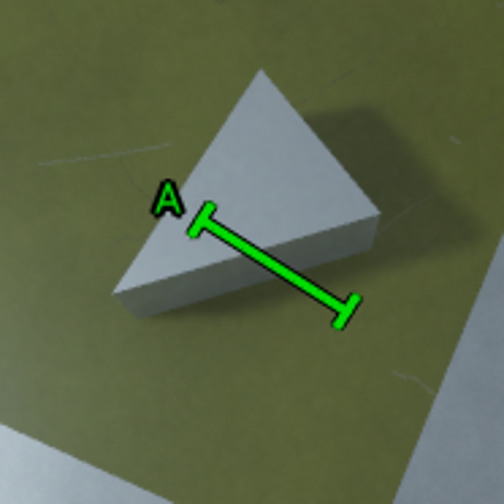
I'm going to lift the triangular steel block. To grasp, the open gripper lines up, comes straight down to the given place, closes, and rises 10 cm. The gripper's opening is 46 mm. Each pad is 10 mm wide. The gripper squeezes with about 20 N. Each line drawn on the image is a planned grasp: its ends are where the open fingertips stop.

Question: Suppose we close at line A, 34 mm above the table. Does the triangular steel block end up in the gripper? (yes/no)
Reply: no
